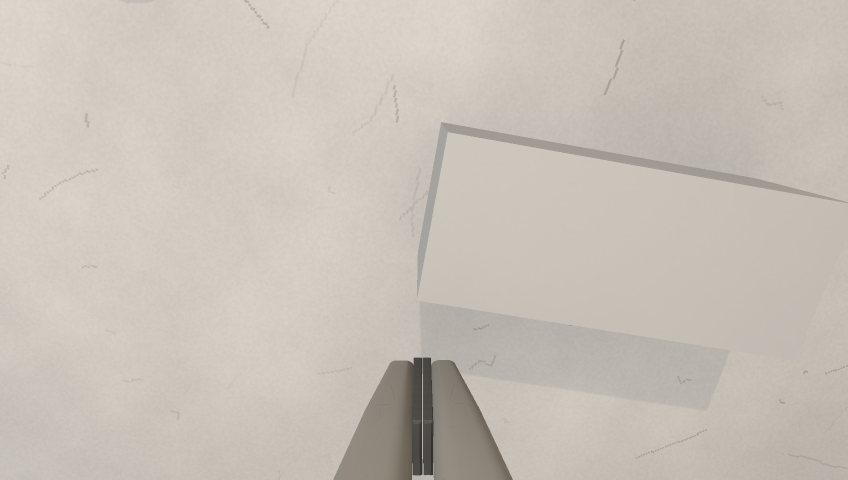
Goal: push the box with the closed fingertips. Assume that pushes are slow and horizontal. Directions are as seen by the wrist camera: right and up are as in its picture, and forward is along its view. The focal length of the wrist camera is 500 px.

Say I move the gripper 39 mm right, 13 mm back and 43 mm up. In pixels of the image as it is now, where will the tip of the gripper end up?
(603, 194)

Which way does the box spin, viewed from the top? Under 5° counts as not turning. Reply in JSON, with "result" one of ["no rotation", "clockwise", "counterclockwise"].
{"result": "clockwise"}

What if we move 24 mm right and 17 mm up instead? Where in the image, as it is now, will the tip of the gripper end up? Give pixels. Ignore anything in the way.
(522, 308)

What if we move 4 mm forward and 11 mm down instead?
(422, 420)
